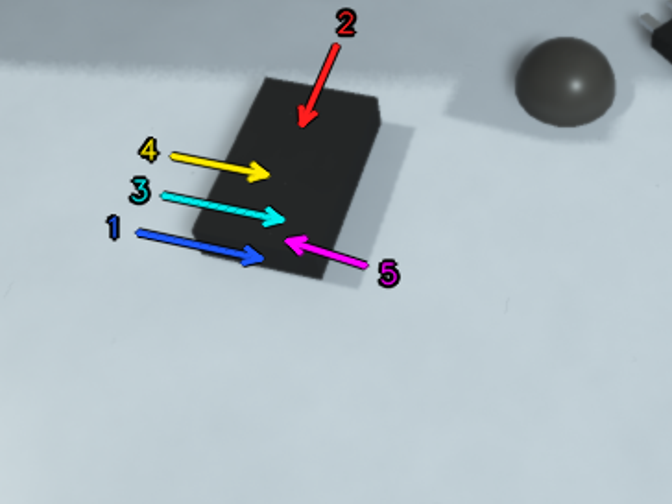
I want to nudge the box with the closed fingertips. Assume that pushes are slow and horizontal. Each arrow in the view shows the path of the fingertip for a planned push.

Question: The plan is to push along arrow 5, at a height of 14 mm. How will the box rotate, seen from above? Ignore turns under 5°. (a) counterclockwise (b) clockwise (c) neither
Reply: b

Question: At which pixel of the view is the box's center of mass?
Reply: (292, 173)

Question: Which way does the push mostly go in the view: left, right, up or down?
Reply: left
